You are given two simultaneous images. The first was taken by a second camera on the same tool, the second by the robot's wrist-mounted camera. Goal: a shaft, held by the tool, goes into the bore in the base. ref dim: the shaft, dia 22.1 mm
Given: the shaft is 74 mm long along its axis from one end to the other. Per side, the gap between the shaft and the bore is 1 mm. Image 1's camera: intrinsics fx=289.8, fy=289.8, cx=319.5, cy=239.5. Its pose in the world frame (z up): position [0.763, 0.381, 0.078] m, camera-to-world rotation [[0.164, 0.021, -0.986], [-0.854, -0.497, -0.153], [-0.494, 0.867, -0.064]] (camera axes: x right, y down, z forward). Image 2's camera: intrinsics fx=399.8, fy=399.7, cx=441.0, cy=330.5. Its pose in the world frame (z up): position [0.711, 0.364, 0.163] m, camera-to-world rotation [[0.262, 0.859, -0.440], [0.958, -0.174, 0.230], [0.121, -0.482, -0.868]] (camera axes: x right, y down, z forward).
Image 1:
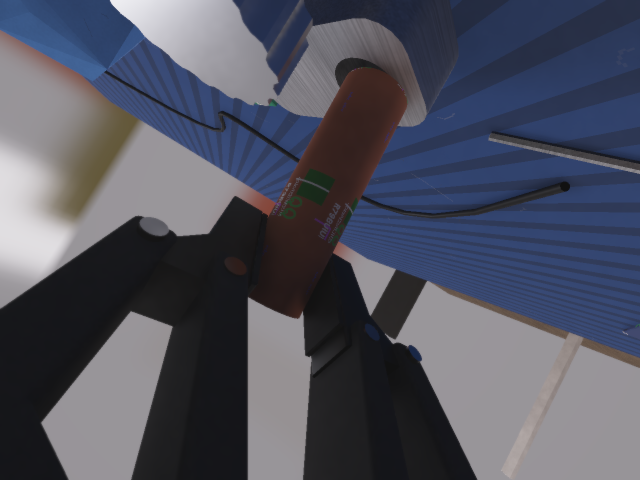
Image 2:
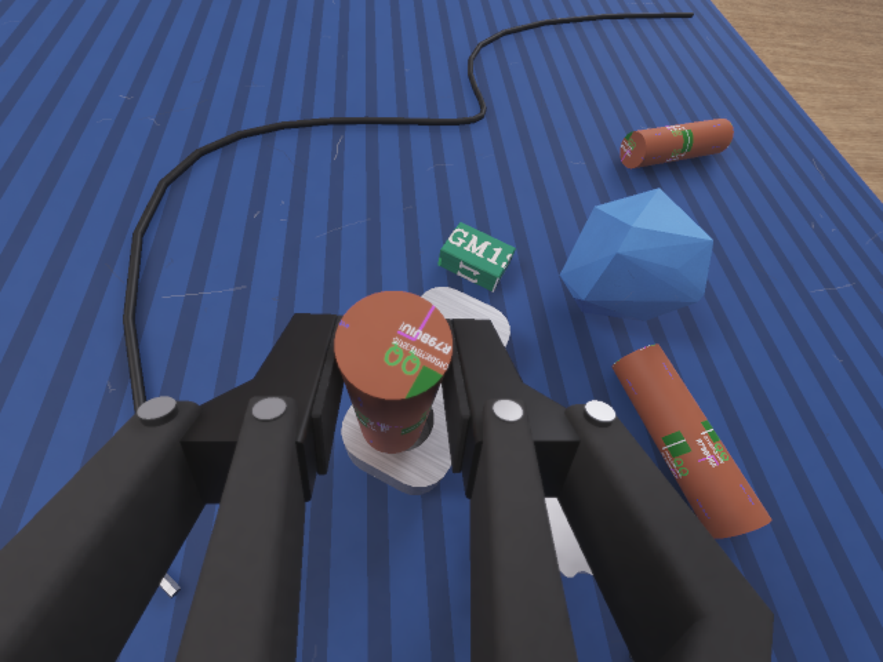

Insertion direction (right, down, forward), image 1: [0.49, -0.87, 0.06]
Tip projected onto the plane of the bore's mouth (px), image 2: [392, 422]
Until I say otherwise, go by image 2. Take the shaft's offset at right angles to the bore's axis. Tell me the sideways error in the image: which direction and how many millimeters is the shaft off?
Left, 3 mm
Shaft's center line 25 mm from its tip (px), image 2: [392, 404]
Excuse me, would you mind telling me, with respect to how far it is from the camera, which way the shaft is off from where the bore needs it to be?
Too near the camera
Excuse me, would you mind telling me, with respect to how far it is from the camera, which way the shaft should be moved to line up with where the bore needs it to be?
Farther from the camera
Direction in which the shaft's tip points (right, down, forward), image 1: [0.46, -0.88, 0.14]
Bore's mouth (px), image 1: [367, 88]
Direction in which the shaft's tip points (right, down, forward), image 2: [-0.12, 0.41, 0.91]
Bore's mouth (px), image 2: [400, 417]
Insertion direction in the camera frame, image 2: [-0.12, 0.48, 0.87]
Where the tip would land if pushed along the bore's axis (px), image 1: [376, 93]
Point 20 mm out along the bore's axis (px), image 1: [337, 140]
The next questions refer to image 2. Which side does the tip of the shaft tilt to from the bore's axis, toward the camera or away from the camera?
Away
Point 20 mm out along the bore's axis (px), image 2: [402, 399]
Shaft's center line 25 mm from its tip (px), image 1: [340, 160]
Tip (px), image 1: [375, 95]
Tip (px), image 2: [392, 421]
